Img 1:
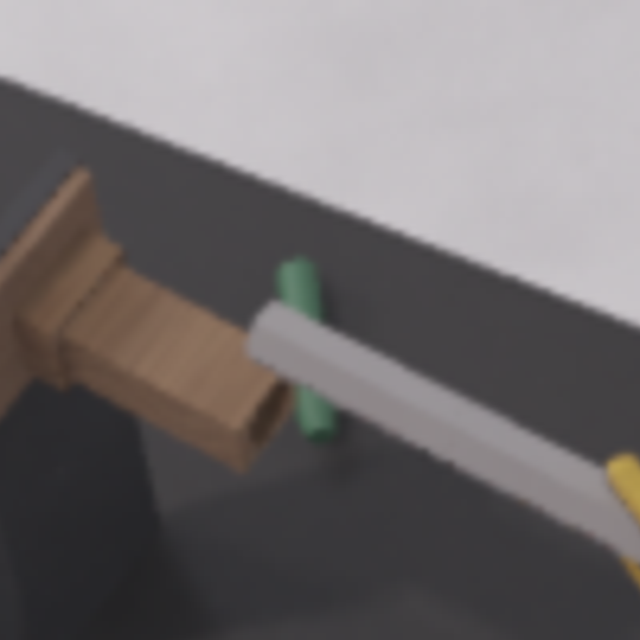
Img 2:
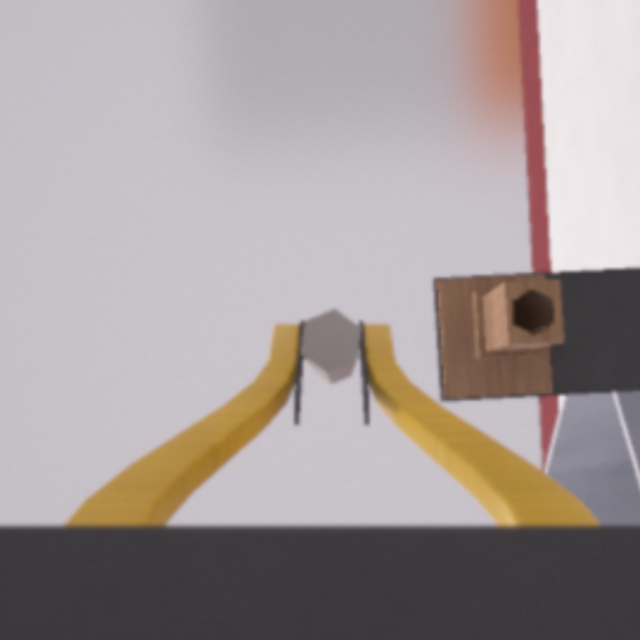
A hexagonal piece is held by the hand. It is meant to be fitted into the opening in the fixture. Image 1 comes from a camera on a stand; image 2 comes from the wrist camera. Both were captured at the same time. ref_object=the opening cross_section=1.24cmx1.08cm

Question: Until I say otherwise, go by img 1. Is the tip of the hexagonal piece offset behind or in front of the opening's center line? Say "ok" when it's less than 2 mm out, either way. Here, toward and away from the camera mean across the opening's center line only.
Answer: In front

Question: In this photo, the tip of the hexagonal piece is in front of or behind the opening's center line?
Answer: In front

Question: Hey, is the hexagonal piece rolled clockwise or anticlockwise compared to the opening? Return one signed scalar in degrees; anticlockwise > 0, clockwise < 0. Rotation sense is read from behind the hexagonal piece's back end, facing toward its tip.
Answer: -10

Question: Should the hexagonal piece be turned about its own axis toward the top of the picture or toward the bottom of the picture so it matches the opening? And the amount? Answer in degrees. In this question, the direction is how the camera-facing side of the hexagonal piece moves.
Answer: 10 deg down

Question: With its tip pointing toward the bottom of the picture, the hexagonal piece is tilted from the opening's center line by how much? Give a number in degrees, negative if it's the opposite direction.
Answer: 1
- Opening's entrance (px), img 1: (268, 416)
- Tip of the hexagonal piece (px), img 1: (263, 330)
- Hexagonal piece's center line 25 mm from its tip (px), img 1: (399, 401)
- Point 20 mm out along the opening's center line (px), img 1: (367, 470)
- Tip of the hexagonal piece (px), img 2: (334, 363)
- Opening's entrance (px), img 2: (534, 311)
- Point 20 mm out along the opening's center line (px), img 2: (551, 304)
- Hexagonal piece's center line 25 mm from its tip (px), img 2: (333, 358)
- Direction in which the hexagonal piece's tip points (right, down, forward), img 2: [0.01, 0.08, 1.00]
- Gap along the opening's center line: 12.1 mm
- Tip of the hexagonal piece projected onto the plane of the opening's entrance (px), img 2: (334, 364)
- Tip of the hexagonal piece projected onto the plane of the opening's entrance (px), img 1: (199, 296)

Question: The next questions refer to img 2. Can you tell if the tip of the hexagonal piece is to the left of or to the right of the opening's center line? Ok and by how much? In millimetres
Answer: 52.2 mm left

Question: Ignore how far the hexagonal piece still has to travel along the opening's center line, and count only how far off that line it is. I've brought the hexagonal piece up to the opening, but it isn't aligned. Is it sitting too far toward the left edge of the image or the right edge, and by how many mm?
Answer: The left edge, 52.2 mm
